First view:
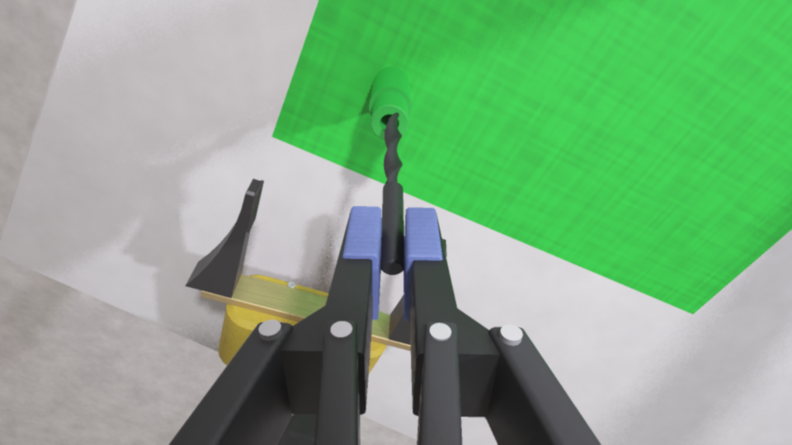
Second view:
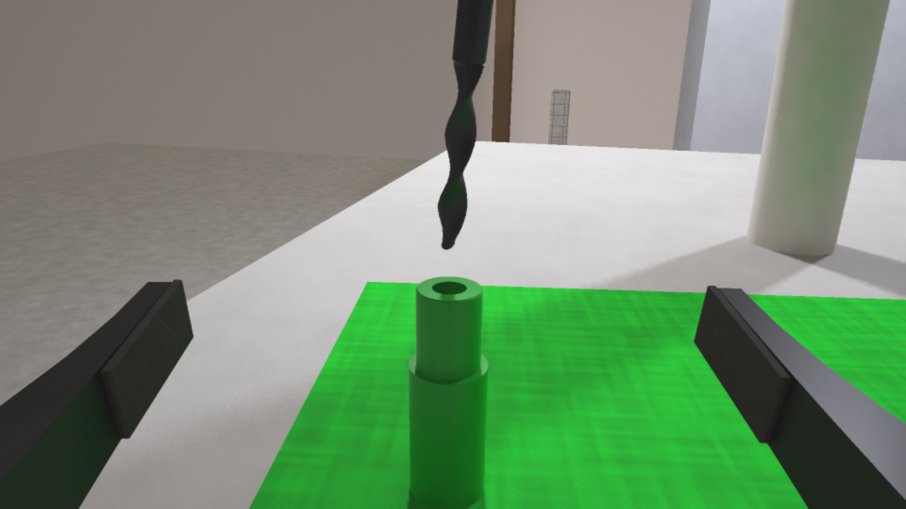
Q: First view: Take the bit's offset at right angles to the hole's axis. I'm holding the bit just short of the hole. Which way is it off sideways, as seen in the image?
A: Right.
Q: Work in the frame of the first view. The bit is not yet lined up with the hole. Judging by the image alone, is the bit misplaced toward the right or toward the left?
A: Toward the right
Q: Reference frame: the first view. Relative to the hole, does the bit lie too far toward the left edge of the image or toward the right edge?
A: It lies too far toward the right edge.
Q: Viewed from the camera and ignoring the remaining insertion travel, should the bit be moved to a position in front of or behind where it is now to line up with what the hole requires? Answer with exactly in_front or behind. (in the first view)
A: behind
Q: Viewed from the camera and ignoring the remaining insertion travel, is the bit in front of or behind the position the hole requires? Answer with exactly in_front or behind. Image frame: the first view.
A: in_front
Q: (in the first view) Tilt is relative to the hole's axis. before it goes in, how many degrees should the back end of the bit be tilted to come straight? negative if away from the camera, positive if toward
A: +12°
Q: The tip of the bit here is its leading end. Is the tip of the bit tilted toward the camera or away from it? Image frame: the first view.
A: toward
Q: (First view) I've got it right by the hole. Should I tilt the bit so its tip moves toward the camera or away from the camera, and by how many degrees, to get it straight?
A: Tip away from the camera, 12°
